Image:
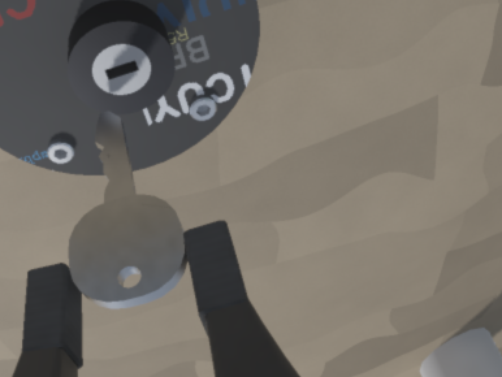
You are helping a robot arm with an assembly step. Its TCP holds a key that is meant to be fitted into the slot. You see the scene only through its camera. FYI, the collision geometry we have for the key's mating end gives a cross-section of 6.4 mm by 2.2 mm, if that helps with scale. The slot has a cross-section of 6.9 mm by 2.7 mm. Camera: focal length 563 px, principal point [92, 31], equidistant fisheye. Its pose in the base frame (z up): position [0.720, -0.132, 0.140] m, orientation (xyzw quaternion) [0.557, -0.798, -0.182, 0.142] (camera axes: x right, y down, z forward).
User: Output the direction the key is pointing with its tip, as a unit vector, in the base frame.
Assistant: [0.20, 0.00, -0.98]
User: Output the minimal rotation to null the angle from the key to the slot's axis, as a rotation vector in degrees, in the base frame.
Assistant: [0, 11, 0]
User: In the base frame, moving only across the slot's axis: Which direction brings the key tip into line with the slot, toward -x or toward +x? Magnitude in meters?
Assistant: 0.0072 m +x
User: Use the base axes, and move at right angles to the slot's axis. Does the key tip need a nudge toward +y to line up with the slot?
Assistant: No
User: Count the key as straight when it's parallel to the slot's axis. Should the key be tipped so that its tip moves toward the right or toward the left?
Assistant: Its tip should move toward the right.
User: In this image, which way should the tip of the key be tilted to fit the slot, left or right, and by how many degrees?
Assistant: Right, 3.0 degrees
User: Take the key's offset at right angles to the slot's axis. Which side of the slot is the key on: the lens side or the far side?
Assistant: the far side
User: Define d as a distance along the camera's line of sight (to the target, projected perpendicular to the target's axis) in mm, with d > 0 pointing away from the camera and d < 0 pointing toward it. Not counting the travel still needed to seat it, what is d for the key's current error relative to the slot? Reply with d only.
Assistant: 8.5
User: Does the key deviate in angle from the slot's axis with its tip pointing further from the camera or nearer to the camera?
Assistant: Nearer
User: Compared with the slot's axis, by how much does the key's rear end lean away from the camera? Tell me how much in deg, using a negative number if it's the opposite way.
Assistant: 11.1
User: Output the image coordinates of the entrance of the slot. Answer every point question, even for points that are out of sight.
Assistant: [121, 70]
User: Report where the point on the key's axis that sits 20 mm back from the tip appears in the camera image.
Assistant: [117, 190]
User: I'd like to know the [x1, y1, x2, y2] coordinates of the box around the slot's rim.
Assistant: [104, 59, 139, 80]
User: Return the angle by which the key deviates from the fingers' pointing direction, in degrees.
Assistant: 11.5
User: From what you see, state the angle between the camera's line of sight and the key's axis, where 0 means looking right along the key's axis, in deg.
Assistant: 46.4
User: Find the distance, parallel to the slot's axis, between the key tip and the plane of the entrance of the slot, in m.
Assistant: 0.0038 m
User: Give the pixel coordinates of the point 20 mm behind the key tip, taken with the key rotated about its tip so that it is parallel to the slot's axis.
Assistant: [110, 177]
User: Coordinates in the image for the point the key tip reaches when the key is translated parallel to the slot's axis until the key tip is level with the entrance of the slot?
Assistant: [105, 105]
